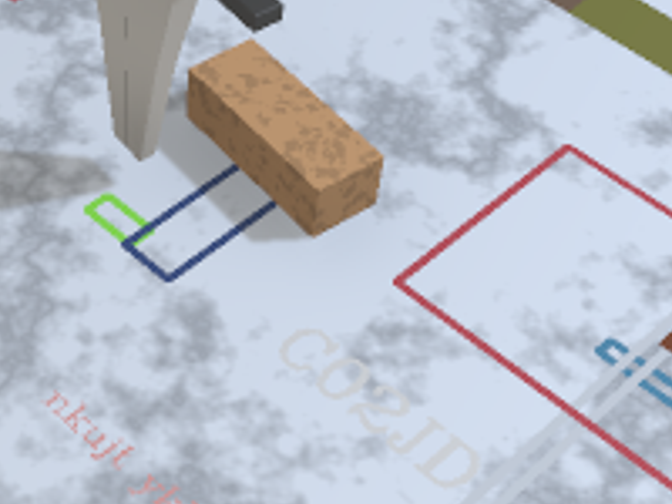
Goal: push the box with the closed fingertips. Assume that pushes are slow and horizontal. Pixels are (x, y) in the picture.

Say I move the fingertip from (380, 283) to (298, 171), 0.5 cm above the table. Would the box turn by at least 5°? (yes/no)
no
